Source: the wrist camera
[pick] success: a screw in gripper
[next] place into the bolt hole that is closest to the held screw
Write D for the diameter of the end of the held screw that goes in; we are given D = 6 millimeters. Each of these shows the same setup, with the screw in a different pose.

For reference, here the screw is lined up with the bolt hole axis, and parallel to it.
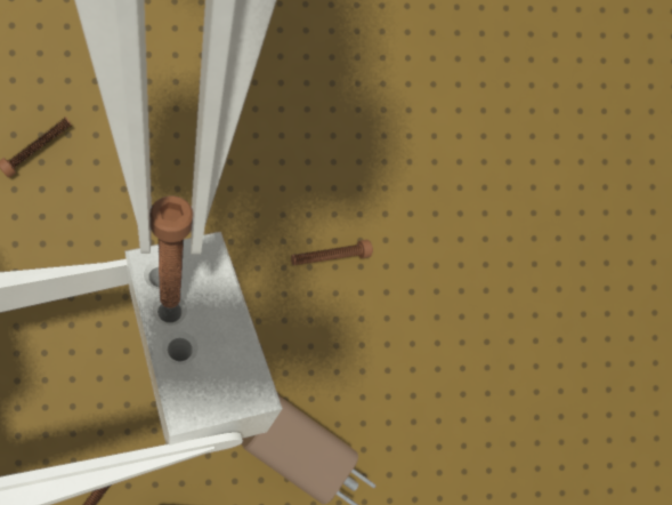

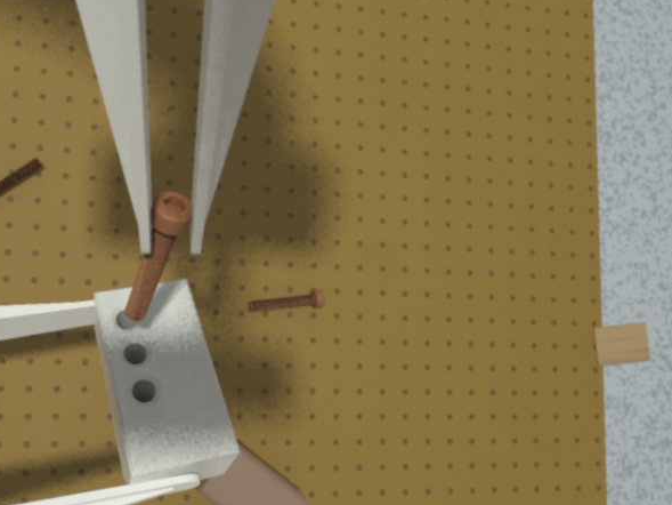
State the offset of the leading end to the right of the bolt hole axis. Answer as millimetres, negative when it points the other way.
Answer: -1.4
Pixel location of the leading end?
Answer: (134, 313)
